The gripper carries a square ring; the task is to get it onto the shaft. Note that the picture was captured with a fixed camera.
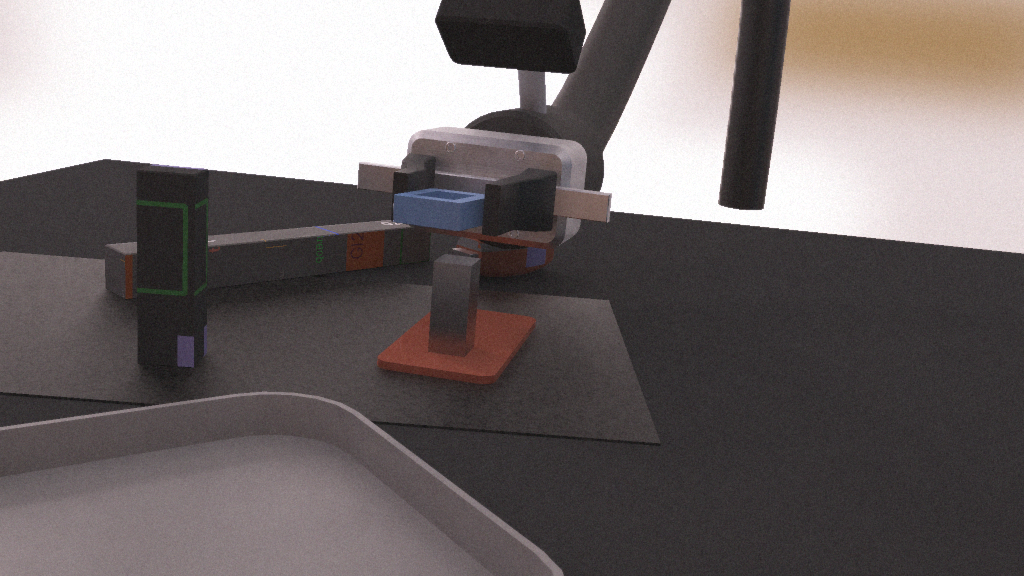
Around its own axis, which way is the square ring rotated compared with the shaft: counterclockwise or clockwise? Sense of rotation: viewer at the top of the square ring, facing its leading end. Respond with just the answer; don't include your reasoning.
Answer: clockwise
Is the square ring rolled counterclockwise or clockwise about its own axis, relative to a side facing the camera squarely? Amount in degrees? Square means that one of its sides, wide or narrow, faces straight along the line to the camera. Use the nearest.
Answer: clockwise, 30°
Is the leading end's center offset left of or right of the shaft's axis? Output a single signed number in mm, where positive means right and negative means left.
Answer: -6.8
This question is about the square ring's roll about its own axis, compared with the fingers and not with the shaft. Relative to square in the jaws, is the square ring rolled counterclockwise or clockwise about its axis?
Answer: clockwise
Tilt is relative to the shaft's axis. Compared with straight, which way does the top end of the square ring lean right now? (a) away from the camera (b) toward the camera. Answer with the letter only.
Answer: a
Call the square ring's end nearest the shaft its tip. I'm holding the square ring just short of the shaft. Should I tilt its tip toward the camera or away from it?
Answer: Away from the camera.
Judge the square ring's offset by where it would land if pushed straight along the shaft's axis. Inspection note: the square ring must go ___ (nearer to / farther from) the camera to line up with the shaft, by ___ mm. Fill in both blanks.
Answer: Farther from, 5.0 mm
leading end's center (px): (444, 222)
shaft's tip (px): (457, 259)
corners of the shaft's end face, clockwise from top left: (433, 261), (444, 253), (480, 258), (471, 266)
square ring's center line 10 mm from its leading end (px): (445, 199)
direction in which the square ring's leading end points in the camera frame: [-0.05, 0.98, 0.21]
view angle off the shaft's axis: 77°
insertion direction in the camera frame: [-0.08, 0.97, 0.24]
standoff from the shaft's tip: 17.1 mm
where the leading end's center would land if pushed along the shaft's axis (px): (441, 261)
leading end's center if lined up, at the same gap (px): (460, 221)
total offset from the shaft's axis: 8.4 mm
